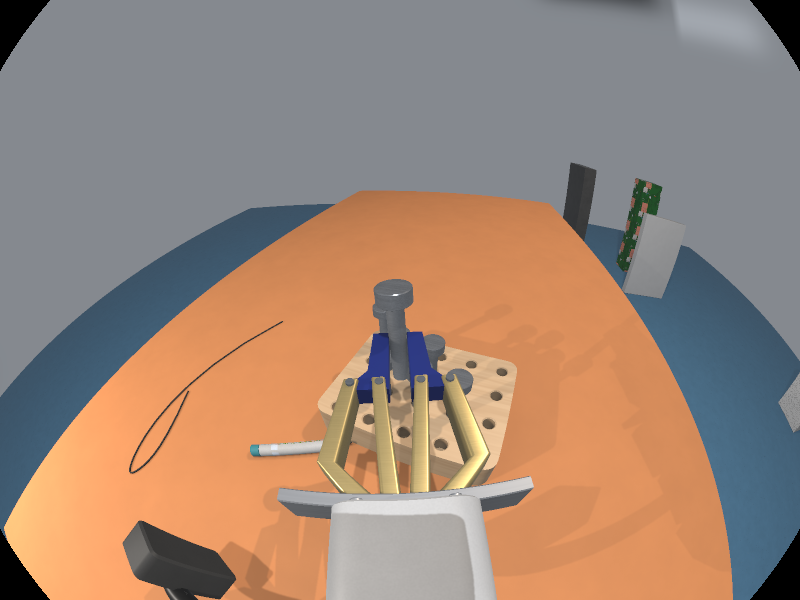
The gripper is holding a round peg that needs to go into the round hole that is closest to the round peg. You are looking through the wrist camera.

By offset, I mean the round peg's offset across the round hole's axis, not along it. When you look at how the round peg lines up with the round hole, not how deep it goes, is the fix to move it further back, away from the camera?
No

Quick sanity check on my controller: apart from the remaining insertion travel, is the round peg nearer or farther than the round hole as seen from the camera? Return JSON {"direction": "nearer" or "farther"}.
{"direction": "farther"}

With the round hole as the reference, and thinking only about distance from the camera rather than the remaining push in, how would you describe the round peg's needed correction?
Closer to the camera

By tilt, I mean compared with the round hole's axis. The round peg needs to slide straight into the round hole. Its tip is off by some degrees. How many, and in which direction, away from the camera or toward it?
6 degrees, toward the camera.

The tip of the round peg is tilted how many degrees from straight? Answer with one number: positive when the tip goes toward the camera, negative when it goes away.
+6°

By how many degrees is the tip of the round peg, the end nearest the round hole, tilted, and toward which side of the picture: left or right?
2° to the right

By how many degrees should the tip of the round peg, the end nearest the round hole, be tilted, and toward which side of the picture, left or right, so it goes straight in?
2° to the left
